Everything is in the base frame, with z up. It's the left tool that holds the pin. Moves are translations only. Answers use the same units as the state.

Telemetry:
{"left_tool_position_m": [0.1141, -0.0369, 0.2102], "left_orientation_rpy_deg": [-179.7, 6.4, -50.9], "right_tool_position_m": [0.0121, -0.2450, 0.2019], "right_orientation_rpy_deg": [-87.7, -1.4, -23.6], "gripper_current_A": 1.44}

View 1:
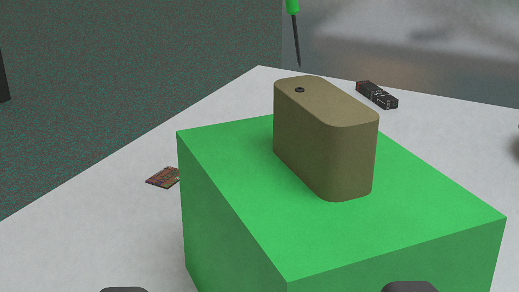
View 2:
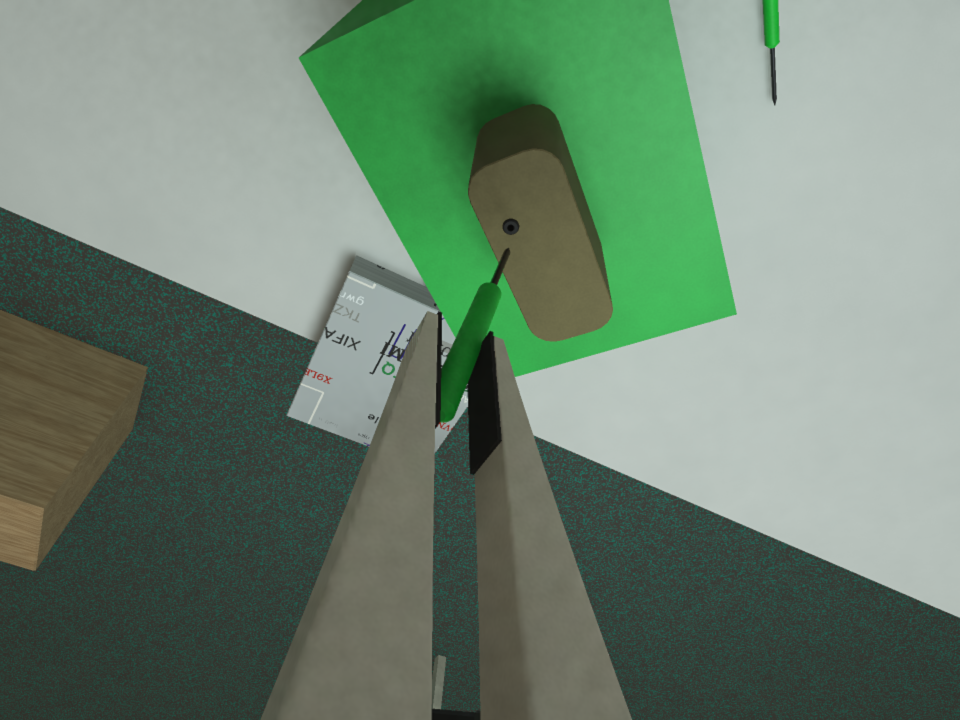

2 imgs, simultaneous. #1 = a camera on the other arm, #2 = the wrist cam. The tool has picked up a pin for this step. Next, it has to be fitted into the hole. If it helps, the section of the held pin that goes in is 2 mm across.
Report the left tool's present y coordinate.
-0.0369

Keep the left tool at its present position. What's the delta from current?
[0.0000, 0.0000, 0.0000]
